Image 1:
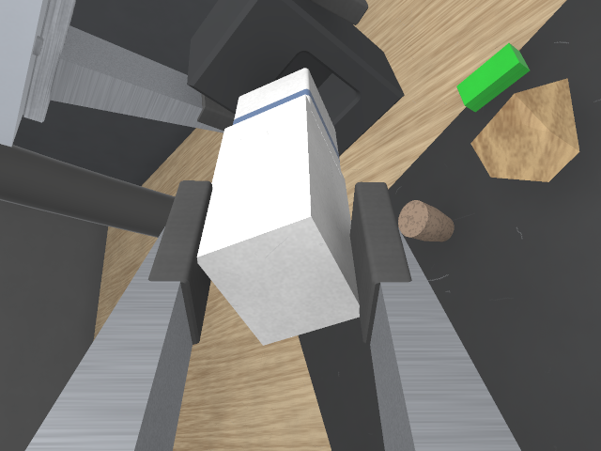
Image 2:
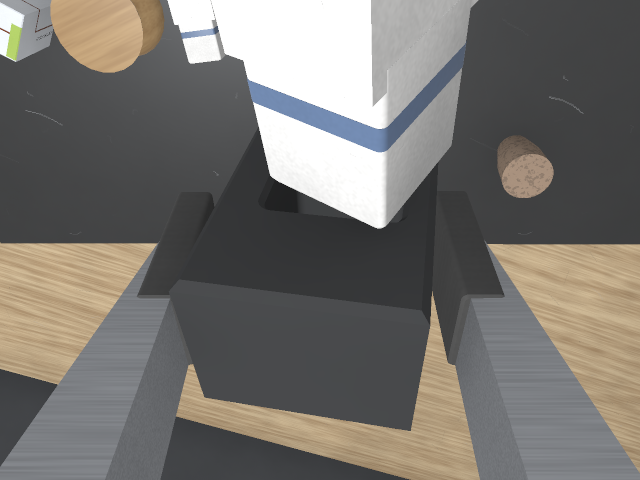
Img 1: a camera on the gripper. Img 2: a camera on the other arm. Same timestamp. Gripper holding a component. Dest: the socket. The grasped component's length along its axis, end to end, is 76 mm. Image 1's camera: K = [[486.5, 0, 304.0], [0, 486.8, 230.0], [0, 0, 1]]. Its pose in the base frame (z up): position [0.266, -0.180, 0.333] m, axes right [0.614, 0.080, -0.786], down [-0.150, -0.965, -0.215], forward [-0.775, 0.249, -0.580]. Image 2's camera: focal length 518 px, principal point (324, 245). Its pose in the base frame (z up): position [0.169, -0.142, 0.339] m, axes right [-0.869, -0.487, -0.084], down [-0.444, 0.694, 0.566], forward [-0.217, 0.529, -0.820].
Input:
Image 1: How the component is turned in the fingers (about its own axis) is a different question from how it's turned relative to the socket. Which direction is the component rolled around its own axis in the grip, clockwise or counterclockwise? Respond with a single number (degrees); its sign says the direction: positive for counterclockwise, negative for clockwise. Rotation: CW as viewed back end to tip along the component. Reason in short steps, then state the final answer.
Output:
Across its tip, its midline runs from (256, 126) to (320, 100)
Square in the fingers, that would run from (252, 113) to (323, 114)
So it's rolled about 25° counterclockwise
Answer: 25

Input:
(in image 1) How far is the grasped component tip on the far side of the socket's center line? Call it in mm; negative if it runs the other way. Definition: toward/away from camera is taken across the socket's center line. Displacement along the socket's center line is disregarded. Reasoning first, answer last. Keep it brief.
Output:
Image 1: tip at (288, 113), socket at (306, 102)
Image 2: tip at (361, 163), socket at (341, 171)
Let g be the gap along the axis, d the offset away from image 1's camera, and s the offset to the right in image 1
s ≈ -6.5 mm
In image 1 it looks 1.9 mm out along the axis: 0.54 g + 0.84 d + 0.03 s = 1.9
In image 2 it looks 1.5 mm out along the axis: 0.82 g + 0.38 d + 0.43 s = 1.5
Solving: g = 5.8 mm, d = -1.2 mm
Answer: -1.2

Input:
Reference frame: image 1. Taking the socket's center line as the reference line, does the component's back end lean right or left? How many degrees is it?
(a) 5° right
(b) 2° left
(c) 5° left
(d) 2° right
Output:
c

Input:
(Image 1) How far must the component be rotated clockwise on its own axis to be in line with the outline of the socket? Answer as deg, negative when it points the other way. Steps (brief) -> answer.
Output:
Across its tip, its midline runs from (256, 126) to (320, 100)
Matched to the socket, that would run from (266, 138) to (311, 87)
So it's rolled about 26° clockwise
Answer: -26

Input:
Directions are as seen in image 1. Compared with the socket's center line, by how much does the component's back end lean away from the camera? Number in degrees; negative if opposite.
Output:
-9

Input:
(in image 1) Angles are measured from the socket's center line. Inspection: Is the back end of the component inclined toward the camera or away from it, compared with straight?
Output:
The back end is inclined 9° toward the camera.
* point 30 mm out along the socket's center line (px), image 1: (320, 161)
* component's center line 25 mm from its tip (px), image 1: (287, 154)
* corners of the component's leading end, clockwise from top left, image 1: (240, 96), (306, 67), (333, 129), (271, 154)
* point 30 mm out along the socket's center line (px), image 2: (341, 6)
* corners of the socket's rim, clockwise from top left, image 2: (293, 133), (411, 142), (401, 220), (261, 205)
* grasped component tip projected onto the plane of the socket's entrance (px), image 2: (360, 189)
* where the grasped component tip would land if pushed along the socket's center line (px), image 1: (286, 103)

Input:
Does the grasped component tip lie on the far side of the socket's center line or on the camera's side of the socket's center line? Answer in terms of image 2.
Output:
camera's side
